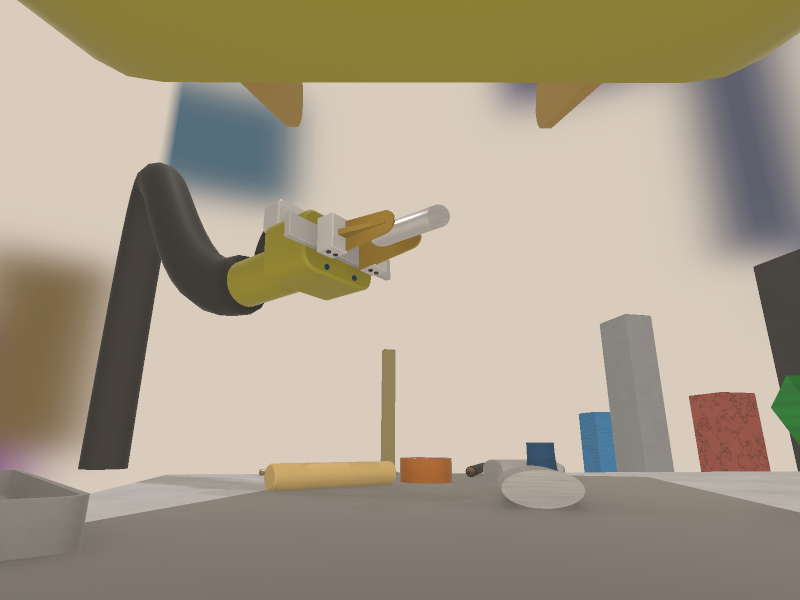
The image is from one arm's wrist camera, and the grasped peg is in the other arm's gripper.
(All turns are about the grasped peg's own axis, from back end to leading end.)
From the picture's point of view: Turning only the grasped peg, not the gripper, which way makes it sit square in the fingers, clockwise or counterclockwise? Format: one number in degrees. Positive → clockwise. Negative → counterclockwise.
29
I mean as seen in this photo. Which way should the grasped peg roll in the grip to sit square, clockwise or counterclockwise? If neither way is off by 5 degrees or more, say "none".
clockwise
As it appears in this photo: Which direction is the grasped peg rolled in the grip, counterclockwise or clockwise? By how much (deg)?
counterclockwise, 29 degrees
